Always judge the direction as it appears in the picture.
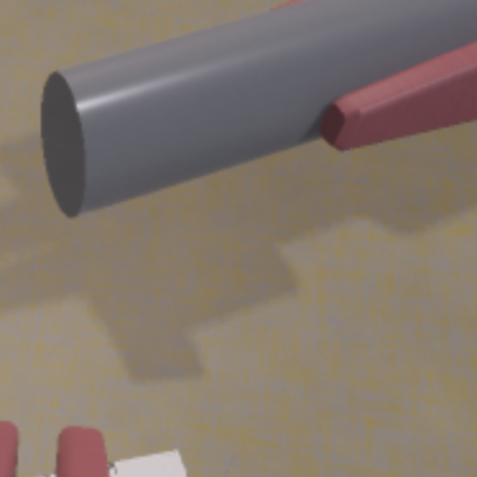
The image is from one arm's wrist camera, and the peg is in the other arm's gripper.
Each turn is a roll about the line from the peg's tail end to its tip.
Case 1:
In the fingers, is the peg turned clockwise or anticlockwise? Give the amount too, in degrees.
anticlockwise, 15°
